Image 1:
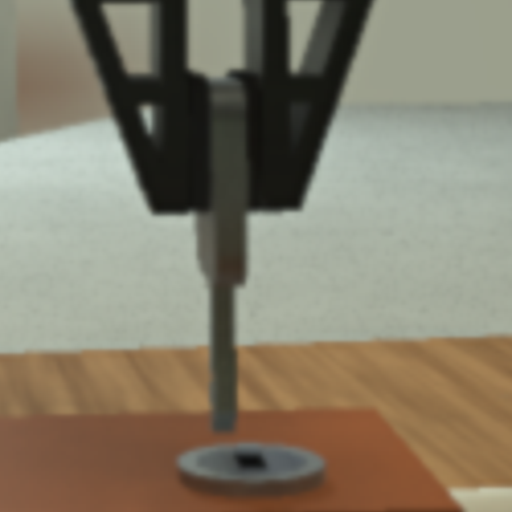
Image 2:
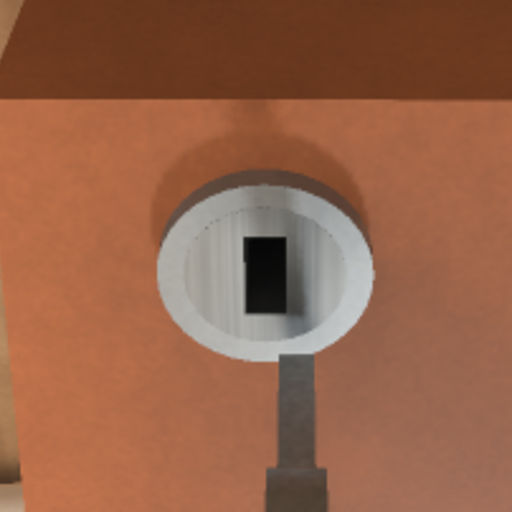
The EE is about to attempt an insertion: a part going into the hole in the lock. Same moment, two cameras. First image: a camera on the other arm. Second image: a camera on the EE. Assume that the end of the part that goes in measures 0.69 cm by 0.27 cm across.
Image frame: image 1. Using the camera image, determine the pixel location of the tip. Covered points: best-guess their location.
(223, 430)
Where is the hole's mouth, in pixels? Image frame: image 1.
(250, 461)
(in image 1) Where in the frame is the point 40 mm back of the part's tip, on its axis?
(218, 100)
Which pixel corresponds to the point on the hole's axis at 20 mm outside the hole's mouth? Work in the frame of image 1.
(248, 292)
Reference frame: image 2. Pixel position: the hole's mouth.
(265, 276)
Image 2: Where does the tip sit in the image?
(296, 364)
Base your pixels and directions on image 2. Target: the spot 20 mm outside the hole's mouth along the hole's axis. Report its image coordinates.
(257, 485)
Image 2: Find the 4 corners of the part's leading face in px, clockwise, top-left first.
(279, 353), (313, 353), (313, 374), (279, 374)
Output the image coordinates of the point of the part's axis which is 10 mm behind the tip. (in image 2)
(296, 466)
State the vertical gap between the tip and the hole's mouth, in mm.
2 mm
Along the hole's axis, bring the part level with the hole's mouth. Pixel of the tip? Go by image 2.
(296, 344)
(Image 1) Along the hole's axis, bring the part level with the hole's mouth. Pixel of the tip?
(223, 447)
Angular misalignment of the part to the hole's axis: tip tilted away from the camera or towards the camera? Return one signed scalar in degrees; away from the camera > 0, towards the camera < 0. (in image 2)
0
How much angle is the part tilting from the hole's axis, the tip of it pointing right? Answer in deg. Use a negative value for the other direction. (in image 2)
0
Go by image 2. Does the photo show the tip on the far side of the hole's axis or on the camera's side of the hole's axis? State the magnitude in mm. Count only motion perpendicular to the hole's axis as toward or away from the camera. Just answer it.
Far side, 7 mm
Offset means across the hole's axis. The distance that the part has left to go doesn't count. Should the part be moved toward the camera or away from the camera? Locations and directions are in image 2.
toward the camera
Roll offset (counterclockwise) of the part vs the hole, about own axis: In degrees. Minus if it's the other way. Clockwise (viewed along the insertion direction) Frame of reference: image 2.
0
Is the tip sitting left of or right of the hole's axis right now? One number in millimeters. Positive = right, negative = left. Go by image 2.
3
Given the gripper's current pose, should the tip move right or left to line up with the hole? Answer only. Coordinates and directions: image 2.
Left
